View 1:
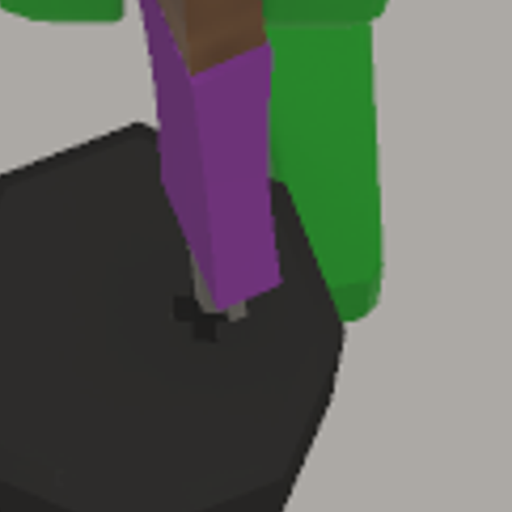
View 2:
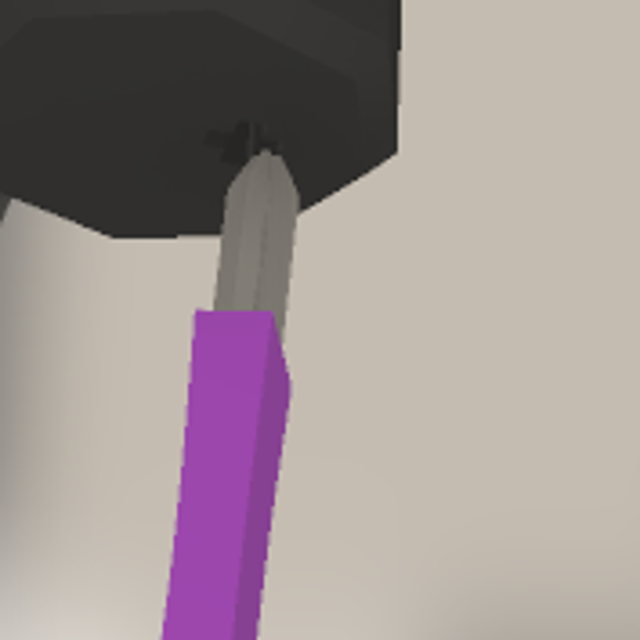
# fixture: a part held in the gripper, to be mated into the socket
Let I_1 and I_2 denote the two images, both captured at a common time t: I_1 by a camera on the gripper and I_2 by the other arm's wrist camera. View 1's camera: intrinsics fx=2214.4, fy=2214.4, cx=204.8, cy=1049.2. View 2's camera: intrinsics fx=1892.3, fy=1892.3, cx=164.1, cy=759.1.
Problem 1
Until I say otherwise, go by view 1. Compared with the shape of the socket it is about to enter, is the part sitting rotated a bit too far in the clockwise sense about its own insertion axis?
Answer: No
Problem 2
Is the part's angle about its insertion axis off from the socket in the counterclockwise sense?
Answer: Yes.
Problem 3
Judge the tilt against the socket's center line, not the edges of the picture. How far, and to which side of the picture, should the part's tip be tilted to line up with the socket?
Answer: 4° to the left
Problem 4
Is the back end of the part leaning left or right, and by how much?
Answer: Left, 4°
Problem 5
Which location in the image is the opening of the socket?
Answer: (206, 308)
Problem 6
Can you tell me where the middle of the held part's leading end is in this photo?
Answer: (228, 305)
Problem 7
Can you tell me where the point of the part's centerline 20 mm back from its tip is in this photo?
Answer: (216, 182)
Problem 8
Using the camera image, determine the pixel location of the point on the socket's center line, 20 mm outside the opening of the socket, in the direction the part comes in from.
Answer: (210, 187)
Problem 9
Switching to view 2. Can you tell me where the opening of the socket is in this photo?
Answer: (243, 144)
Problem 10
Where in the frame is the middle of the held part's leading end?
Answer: (267, 158)
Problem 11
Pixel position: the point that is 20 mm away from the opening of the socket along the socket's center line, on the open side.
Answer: (226, 455)
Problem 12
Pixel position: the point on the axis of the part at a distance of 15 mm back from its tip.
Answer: (240, 386)
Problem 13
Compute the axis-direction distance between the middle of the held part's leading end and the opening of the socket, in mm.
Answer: 0.7
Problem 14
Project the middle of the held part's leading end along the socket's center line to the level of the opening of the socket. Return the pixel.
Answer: (268, 148)
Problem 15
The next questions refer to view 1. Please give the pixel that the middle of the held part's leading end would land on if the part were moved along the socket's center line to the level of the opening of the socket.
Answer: (228, 308)
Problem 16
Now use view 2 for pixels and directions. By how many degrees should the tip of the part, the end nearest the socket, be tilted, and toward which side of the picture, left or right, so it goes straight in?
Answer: 3° to the left
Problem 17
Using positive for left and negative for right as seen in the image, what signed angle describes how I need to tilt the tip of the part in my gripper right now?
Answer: 3°
